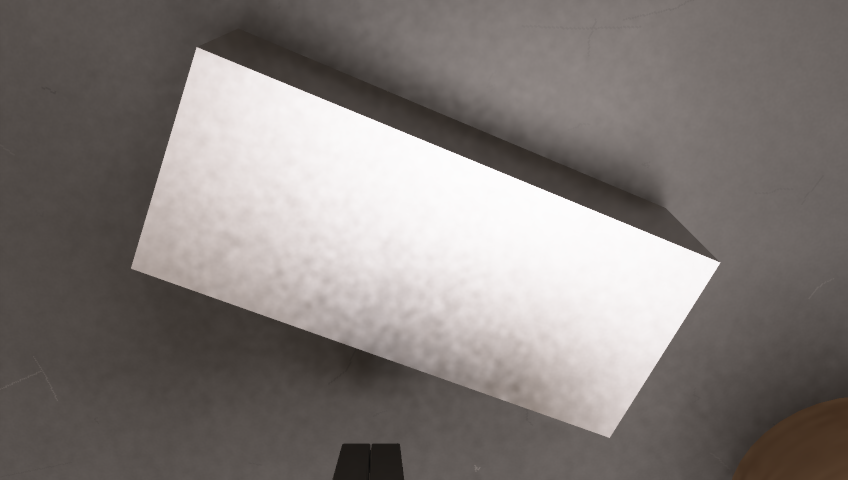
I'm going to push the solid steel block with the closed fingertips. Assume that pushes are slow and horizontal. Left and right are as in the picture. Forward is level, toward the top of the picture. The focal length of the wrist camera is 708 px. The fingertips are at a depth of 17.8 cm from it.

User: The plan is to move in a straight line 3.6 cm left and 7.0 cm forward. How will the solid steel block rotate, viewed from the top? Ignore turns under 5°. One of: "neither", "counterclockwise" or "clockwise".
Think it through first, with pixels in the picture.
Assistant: The push goes from (371, 462) to (190, 197).
In the picture, it goes mostly up.
The center of mass is at (425, 235). Projected to the push's height, it's at (426, 250).
The push's line passes left of the center of mass.
Pushing up, left of the center of mass, turns it clockwise.
Answer: clockwise
